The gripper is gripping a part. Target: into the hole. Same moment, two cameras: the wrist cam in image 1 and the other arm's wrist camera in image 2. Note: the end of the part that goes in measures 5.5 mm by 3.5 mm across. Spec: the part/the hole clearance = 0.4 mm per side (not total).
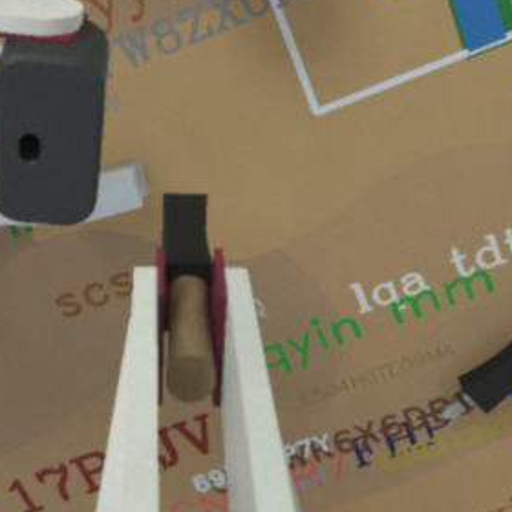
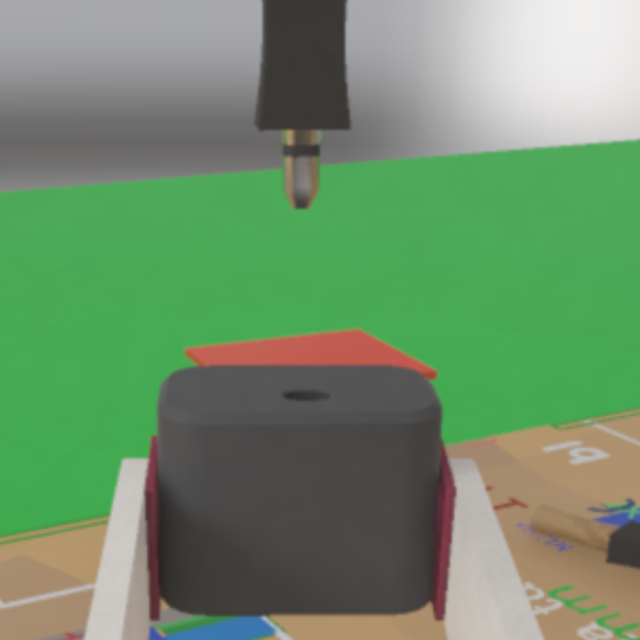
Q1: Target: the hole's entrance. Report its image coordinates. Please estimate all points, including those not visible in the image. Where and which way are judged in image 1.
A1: [29, 148]
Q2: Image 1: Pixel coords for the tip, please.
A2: [183, 199]
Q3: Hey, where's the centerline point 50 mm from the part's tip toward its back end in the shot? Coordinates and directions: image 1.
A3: [189, 333]
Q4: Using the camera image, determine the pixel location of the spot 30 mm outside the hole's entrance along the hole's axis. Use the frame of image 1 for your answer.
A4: [14, 210]
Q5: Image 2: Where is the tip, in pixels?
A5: [300, 208]
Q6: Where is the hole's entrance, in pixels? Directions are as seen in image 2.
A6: [307, 394]
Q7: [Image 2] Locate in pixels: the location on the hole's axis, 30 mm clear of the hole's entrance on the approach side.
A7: [311, 161]
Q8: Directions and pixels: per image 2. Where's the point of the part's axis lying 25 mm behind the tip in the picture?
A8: [303, 28]
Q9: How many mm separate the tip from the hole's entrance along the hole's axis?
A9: 18.6 mm
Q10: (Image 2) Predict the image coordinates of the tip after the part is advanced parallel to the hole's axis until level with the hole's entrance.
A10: [298, 330]
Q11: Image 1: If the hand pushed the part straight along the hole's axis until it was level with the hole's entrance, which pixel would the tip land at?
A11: [181, 161]
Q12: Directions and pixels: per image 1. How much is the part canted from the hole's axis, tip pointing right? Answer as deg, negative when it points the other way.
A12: 0
